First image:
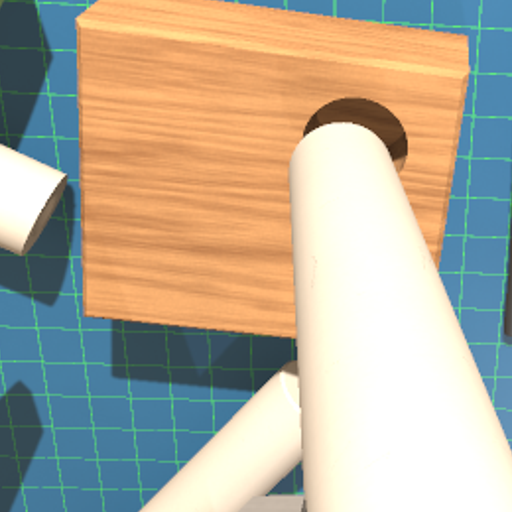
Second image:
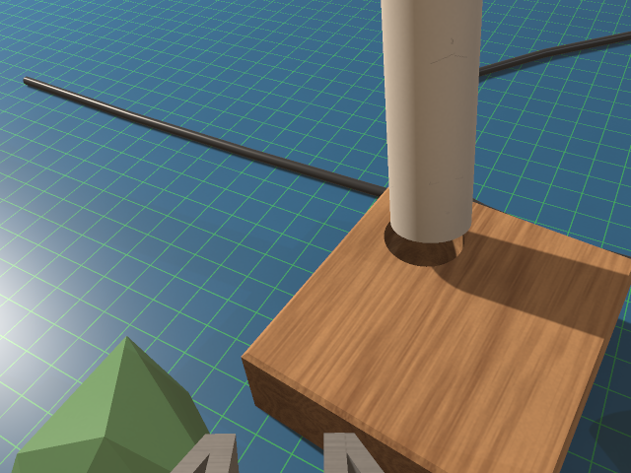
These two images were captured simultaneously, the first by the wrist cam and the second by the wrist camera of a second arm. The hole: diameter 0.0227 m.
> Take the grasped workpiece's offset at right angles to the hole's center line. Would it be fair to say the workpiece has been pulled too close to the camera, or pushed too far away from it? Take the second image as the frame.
pulled

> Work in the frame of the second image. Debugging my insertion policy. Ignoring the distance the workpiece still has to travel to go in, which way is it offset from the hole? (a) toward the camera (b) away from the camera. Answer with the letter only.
a

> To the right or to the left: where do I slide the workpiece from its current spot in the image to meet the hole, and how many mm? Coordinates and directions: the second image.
To the left, 1.3 mm

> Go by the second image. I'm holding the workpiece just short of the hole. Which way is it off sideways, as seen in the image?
Right.

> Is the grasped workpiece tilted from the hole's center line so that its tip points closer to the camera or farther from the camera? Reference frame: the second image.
closer

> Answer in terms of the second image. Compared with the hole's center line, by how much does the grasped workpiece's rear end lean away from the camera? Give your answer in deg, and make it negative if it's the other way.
+12

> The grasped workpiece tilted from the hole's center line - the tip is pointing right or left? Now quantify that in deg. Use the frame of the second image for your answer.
right, 6 degrees

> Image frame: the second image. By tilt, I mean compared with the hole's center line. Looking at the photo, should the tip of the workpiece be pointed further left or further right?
It should be pointed further left.
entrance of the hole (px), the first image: (355, 146)
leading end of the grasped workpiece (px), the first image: (341, 172)
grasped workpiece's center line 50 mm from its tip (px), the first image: (361, 265)
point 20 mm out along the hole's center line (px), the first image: (345, 188)
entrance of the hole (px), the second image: (423, 236)
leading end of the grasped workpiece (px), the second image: (430, 220)
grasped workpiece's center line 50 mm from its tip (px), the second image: (431, 29)
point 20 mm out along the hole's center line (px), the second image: (429, 183)
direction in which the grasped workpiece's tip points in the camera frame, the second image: [0.11, 0.83, 0.54]
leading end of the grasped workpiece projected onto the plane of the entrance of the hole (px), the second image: (427, 243)
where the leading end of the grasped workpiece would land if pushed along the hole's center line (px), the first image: (345, 154)
